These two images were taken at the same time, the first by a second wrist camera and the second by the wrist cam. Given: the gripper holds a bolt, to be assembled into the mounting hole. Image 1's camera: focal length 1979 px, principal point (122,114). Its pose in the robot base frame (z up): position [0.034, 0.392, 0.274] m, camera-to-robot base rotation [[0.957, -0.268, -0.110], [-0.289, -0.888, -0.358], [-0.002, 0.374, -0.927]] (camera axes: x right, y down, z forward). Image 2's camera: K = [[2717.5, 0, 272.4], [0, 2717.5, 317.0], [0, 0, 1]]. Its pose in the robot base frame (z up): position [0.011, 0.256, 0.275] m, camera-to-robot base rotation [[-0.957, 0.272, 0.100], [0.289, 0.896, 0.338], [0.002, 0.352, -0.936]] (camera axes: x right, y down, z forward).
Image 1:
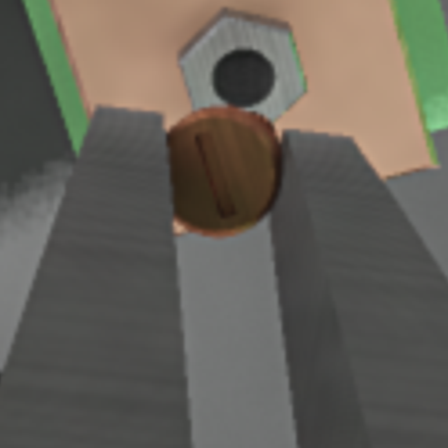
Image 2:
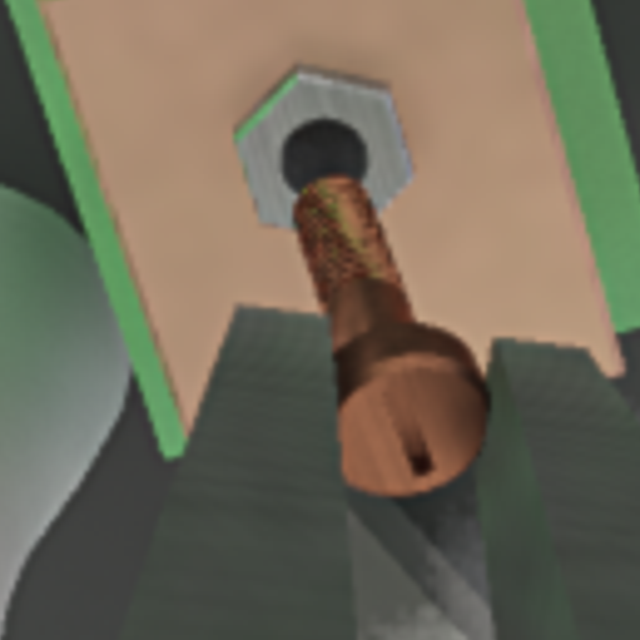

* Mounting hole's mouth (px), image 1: (243,78)
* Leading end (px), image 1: (249,139)
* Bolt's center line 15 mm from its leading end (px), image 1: (230,158)
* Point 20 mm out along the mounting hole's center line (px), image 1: (254,151)
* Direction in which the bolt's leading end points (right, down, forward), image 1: [0.18, -0.11, 0.98]
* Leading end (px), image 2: (331,209)
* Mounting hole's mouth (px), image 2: (324,160)
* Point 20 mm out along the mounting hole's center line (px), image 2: (329,246)
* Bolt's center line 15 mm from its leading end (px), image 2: (374,332)
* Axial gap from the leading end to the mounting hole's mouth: 14.6 mm
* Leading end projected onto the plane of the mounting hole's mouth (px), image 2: (327,148)
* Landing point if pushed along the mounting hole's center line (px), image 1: (241,86)
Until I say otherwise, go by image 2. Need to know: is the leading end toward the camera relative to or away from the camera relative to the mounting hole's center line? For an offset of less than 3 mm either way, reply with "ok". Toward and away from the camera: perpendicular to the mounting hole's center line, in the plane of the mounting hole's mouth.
ok
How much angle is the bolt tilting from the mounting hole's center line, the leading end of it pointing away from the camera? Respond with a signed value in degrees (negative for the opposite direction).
-16
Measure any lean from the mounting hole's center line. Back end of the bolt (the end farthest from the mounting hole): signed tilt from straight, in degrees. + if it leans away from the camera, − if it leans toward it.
16°
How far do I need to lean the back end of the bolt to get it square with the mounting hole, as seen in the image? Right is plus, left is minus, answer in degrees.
-9°
